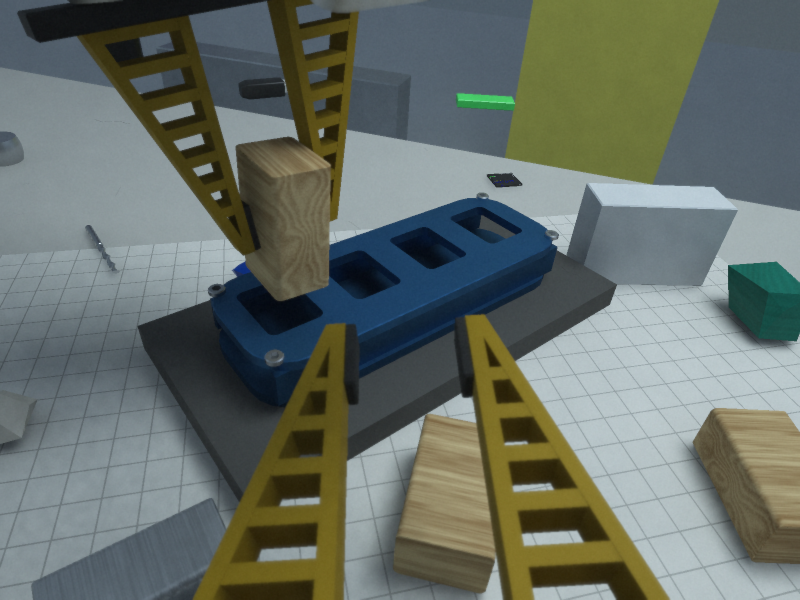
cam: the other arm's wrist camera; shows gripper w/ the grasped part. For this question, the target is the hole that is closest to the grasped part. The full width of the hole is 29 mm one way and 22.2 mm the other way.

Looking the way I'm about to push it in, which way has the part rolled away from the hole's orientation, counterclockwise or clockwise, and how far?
Clockwise, 2°.
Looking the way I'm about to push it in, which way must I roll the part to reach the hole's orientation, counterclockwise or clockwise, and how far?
Counterclockwise, 2°.
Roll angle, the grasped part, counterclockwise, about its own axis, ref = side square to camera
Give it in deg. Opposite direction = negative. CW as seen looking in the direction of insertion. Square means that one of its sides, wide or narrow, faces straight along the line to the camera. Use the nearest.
26
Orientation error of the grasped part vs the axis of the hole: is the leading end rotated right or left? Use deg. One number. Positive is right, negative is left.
-2
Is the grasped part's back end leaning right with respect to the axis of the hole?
yes
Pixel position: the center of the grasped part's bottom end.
(286, 274)
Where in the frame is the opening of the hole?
(279, 304)
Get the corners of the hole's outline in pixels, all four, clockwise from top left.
(233, 295), (286, 276), (326, 314), (271, 337)
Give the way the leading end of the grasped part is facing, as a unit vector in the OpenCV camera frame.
[-0.09, 0.80, 0.59]
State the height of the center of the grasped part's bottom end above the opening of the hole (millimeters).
11.9 mm
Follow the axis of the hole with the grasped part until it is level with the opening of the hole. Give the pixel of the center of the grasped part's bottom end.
(288, 300)
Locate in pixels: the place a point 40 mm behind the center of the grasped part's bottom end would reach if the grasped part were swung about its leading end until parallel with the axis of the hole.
(278, 170)
